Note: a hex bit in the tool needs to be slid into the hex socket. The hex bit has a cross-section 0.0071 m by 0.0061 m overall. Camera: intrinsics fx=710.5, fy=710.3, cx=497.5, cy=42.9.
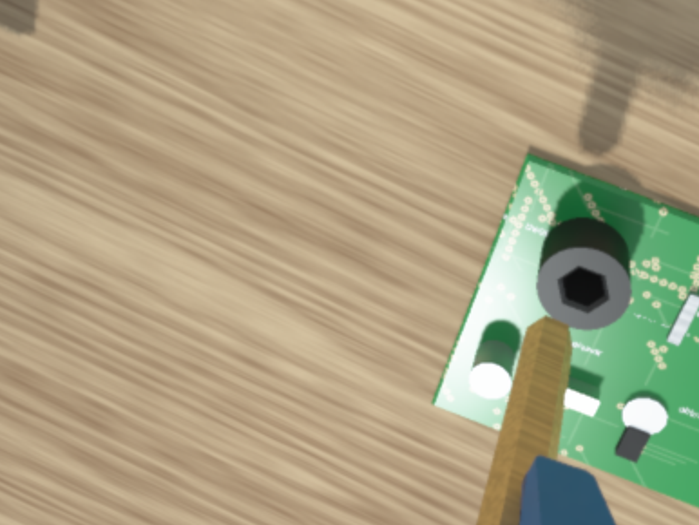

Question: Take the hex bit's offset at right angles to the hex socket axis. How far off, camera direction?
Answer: 1.0 mm too close to the camera.
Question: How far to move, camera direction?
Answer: 1.0 mm away from the camera.
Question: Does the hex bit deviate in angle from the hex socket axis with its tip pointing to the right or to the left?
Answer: right
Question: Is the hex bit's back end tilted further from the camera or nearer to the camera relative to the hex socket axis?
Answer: nearer
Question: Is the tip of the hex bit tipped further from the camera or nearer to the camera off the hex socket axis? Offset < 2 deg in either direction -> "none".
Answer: further
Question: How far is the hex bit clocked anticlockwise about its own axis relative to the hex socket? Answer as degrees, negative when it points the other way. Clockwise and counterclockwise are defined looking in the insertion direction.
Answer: 0
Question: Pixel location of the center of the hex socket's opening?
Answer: [583, 289]
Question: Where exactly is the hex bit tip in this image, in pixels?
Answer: [550, 335]
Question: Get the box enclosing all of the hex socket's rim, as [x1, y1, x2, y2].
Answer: [562, 270, 604, 308]
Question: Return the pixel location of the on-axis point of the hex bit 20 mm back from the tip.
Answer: [529, 439]
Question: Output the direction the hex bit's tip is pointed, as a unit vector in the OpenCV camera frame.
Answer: [0.19, -0.21, 0.96]
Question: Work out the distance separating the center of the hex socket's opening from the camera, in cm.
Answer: 12.1 cm
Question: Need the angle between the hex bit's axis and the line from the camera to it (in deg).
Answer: 35 deg
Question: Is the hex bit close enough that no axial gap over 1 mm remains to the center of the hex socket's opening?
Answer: no
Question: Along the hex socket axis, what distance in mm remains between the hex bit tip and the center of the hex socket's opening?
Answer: 13.2 mm
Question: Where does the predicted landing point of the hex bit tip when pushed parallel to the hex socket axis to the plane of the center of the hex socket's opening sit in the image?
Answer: [556, 280]
